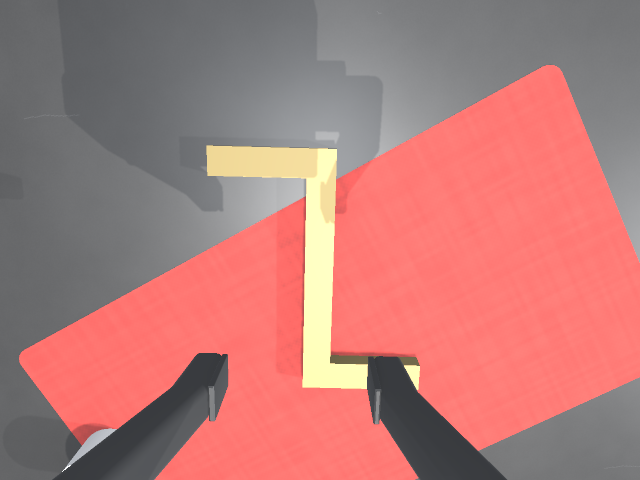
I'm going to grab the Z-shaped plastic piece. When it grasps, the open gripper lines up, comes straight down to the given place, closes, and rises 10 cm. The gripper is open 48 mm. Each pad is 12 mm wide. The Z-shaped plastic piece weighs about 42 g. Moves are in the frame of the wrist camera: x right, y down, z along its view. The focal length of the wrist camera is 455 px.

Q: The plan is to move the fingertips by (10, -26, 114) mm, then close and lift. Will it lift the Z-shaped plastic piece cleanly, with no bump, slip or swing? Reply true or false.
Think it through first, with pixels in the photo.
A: Open fingertips: (283, 271) and (364, 273)
Their height above the table: 4 mm
Way in: clear.
The fingers overlap it by 7 mm from their tips.
Width at the pads: 16 mm
Once gripped, the pads press on it head-on.
Weight: about 42 g
Center of mass: (318, 272), 1 mm horizontally from the middle of where it's gripped
The pads can hold that.
Answer: true

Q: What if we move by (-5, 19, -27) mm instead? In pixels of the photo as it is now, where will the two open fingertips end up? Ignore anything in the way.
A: (190, 464) and (358, 467)

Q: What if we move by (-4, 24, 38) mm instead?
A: (237, 400) and (349, 402)
